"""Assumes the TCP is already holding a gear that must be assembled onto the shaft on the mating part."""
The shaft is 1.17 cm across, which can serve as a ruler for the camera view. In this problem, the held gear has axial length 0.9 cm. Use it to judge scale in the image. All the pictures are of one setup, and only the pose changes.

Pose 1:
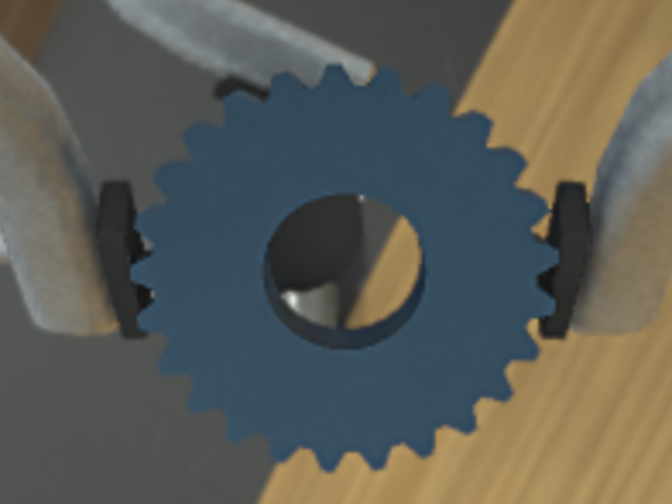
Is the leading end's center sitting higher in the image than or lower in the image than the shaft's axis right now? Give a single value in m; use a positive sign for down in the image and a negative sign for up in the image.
0.0021

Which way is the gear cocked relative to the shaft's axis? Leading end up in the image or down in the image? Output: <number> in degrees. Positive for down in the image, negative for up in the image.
0
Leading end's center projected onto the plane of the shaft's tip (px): (344, 251)

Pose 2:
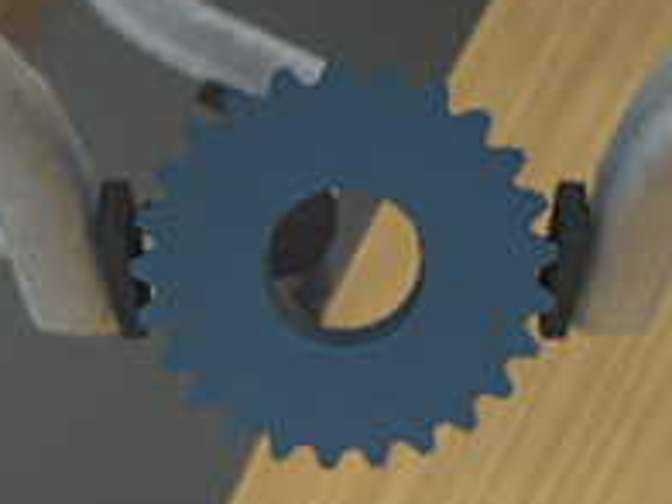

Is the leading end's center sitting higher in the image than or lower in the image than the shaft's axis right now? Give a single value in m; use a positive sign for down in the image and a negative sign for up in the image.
0.0023

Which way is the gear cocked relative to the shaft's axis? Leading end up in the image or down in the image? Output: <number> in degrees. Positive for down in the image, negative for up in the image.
0
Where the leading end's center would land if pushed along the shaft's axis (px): (340, 242)

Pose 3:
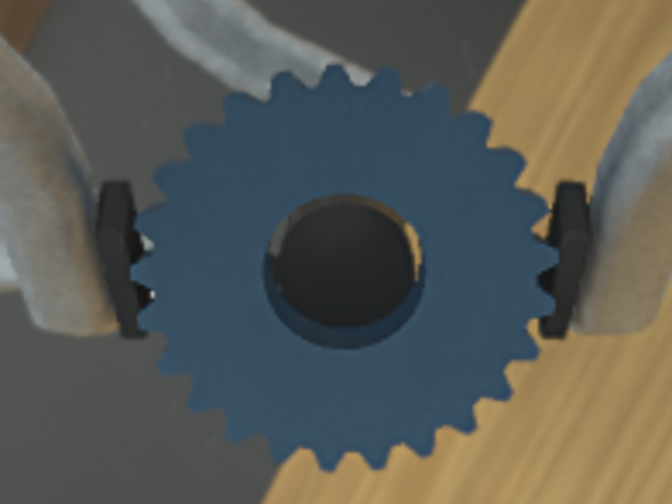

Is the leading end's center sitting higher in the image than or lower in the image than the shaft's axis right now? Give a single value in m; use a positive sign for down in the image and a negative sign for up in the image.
-0.0021

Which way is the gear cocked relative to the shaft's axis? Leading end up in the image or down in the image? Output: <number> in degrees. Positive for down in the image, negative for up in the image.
2
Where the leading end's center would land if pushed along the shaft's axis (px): (344, 245)

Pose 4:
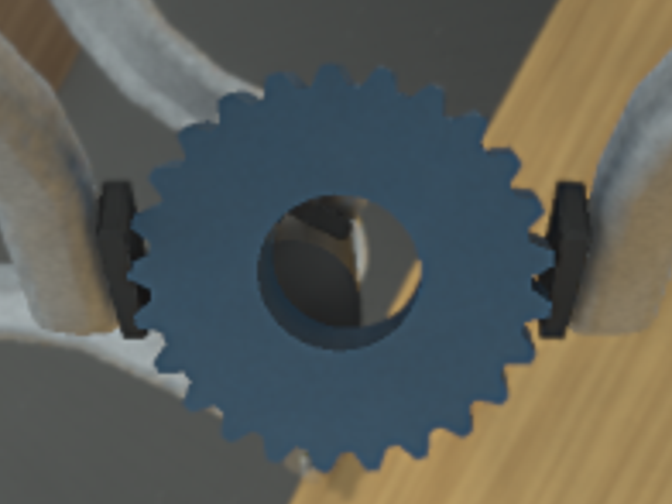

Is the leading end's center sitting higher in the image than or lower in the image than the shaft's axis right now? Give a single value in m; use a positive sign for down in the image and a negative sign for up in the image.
-0.0046

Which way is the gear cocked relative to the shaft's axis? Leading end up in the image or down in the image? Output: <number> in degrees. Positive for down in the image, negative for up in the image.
-3
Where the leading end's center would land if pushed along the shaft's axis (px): (347, 255)

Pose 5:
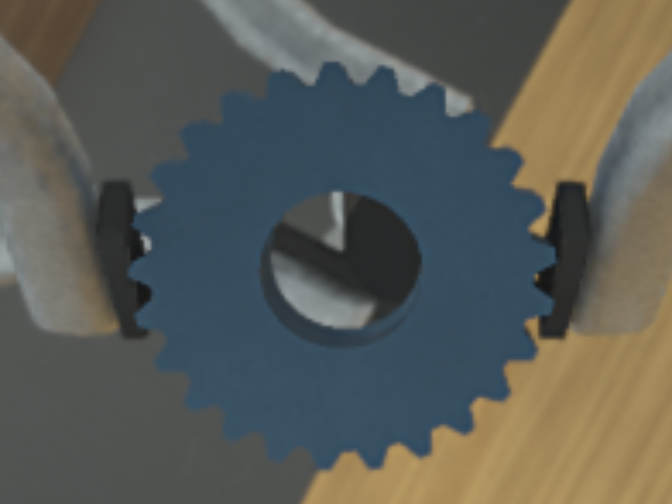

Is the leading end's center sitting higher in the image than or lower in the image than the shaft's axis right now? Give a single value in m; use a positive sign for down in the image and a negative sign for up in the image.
-0.0001

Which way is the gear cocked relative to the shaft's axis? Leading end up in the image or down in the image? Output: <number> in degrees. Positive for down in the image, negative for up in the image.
-1
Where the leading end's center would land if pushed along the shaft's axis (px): (345, 240)

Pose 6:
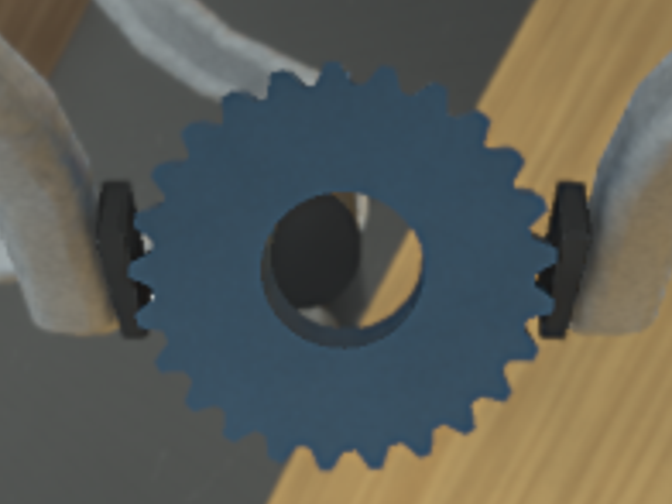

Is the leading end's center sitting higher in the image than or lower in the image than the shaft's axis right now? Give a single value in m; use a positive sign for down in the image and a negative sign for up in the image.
-0.0005

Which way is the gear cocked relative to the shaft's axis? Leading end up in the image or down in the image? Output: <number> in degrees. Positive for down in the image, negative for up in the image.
-1
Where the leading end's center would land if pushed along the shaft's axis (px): (345, 242)

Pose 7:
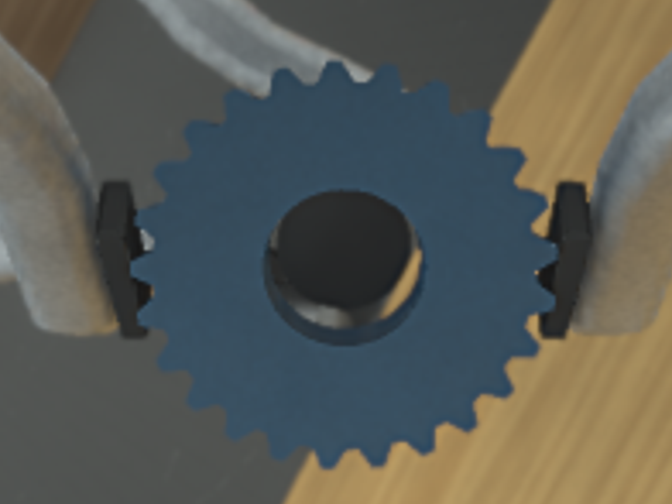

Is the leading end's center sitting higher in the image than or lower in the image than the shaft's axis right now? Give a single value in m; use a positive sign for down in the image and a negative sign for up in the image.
0.0000

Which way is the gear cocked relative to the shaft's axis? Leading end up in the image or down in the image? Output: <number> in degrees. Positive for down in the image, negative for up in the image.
0
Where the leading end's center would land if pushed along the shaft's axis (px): (344, 245)

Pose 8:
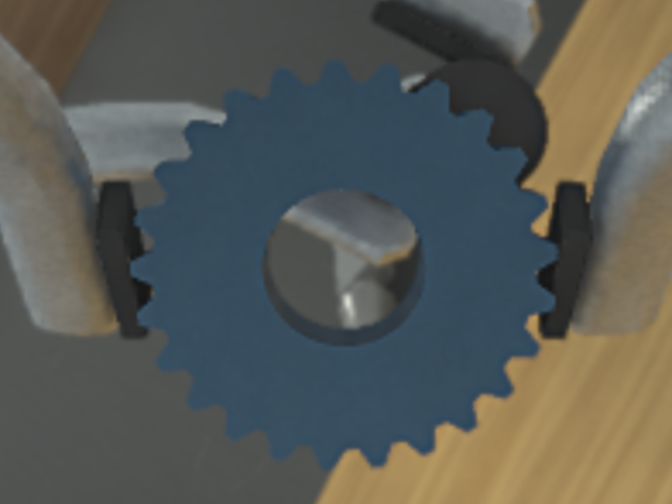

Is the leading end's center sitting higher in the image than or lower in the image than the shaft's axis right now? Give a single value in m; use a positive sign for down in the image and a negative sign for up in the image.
0.0106

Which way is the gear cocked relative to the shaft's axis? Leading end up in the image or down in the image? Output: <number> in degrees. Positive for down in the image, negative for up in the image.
-1
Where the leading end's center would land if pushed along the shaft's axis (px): (344, 254)
